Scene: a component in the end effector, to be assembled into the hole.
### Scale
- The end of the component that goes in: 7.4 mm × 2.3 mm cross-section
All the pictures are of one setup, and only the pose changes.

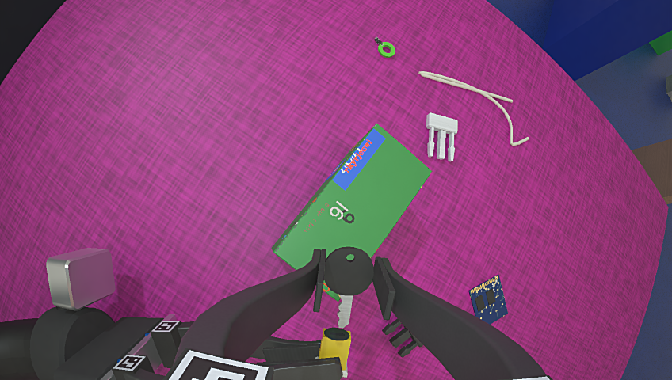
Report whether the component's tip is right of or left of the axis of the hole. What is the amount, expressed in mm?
1.4 mm right
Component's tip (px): (340, 326)
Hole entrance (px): (336, 334)
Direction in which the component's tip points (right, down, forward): [-0.11, 0.99, 0.09]

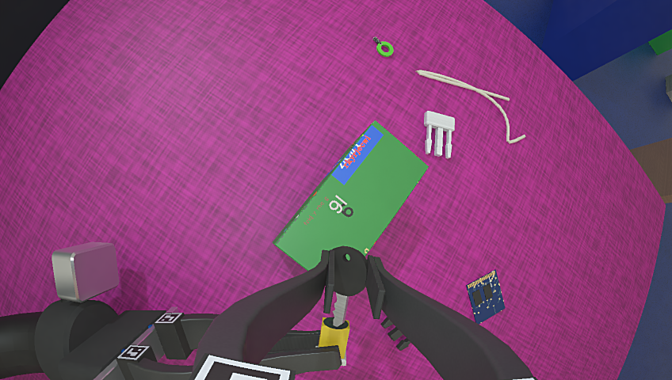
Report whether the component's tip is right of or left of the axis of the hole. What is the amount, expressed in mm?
0.4 mm right
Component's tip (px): (336, 325)
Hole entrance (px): (335, 323)
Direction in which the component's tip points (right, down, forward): [-0.14, 0.98, 0.12]
